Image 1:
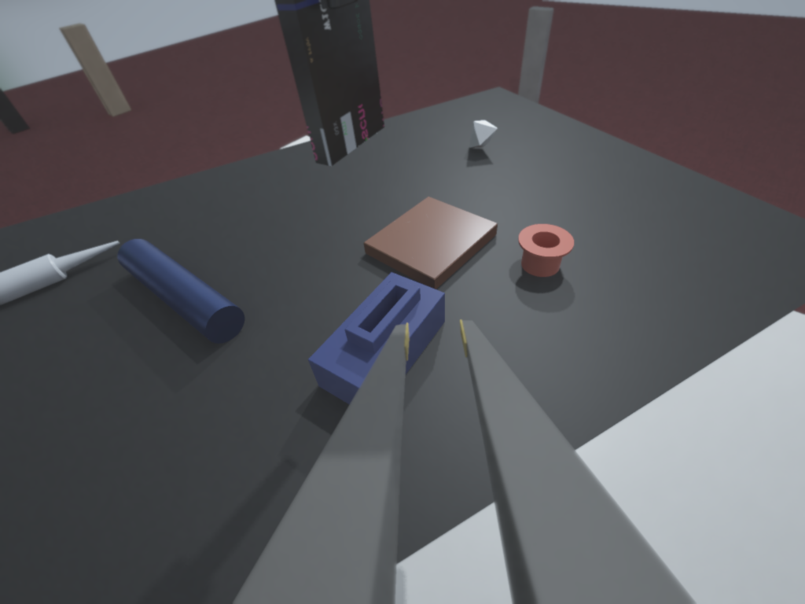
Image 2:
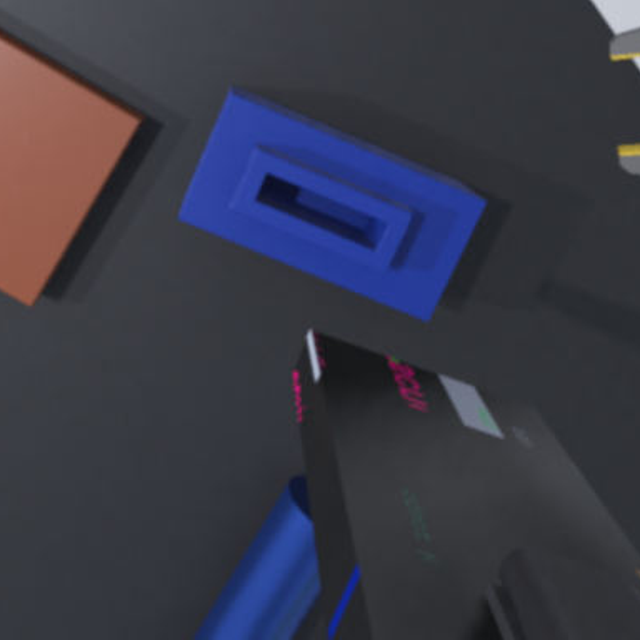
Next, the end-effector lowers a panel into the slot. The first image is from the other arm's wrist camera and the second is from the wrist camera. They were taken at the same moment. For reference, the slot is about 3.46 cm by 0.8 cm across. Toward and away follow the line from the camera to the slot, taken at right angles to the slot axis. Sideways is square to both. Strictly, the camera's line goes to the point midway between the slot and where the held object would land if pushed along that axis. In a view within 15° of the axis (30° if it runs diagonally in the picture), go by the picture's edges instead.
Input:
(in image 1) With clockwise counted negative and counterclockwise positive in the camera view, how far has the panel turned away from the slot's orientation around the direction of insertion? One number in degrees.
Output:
+3°
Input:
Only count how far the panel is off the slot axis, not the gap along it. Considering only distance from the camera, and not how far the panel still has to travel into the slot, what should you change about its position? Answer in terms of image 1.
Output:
Move it farther from the camera
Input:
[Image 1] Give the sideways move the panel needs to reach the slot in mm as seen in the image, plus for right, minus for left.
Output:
+2.2 mm
